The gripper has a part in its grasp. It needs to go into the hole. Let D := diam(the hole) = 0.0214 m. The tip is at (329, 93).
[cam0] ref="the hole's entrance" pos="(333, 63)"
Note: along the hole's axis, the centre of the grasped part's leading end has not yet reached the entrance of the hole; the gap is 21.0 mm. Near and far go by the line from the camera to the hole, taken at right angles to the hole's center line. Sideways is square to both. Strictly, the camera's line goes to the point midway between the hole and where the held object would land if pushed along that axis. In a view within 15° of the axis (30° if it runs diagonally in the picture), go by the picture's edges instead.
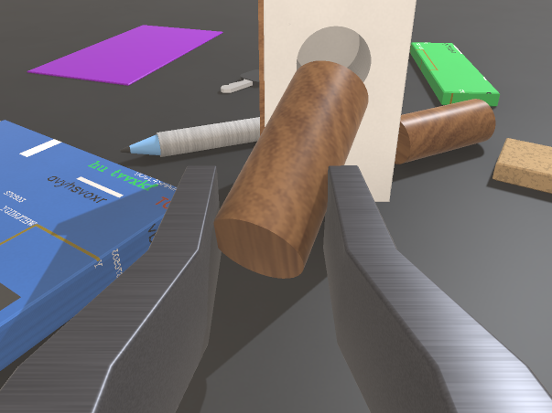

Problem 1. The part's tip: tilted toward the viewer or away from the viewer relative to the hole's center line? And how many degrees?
14° toward
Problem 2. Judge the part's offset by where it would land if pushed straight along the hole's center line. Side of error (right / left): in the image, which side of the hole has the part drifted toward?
Left
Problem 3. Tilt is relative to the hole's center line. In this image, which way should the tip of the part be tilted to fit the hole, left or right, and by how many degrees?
Left, 28 degrees
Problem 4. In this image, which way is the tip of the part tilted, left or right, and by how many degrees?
Right, 28 degrees
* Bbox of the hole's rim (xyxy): [296, 26, 371, 98]
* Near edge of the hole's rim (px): (322, 28)
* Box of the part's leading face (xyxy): [292, 60, 368, 122]
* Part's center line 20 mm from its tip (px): (302, 150)
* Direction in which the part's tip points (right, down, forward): [0.37, -0.73, 0.57]
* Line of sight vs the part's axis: 45°
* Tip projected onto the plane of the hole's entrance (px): (321, 67)
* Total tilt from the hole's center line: 31°
